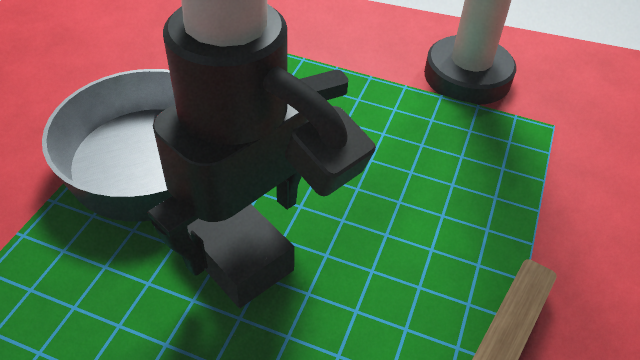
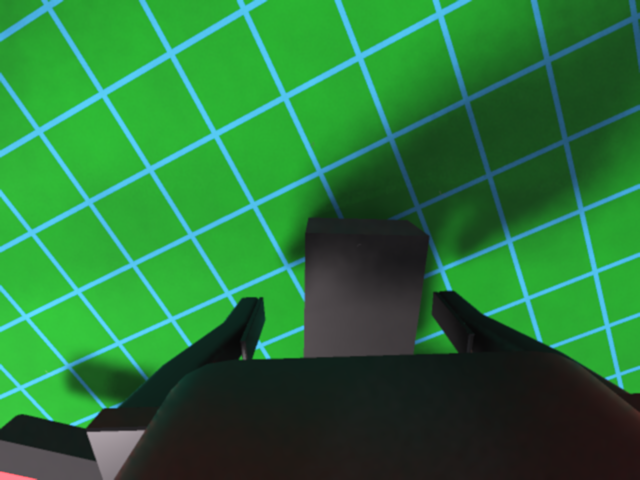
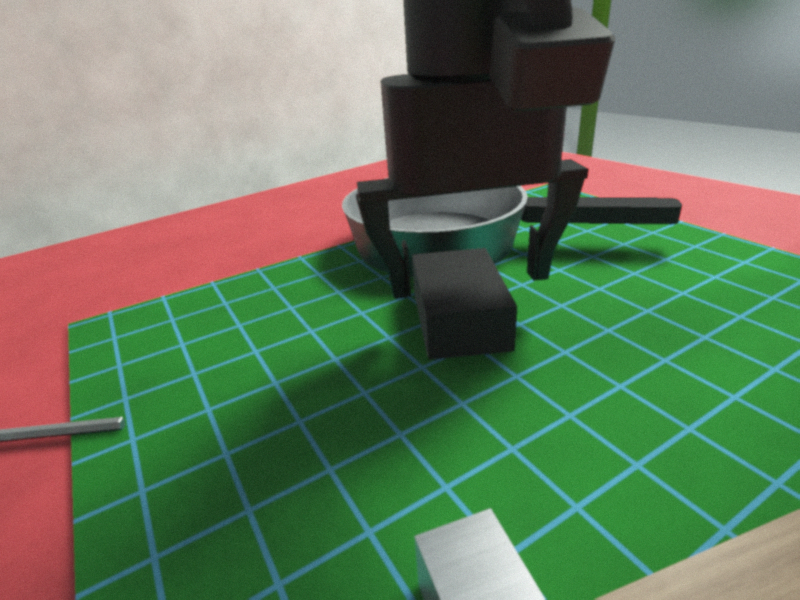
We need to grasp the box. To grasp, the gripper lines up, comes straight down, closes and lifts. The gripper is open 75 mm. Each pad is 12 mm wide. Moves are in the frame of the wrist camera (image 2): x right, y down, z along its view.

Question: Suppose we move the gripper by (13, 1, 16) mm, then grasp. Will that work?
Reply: Yes.

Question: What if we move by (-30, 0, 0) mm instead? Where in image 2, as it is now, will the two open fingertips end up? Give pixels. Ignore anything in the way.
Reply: (197, 308) and (363, 303)

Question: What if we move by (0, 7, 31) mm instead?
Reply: (275, 308) and (410, 303)

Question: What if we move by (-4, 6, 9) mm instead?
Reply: (260, 317) and (416, 312)
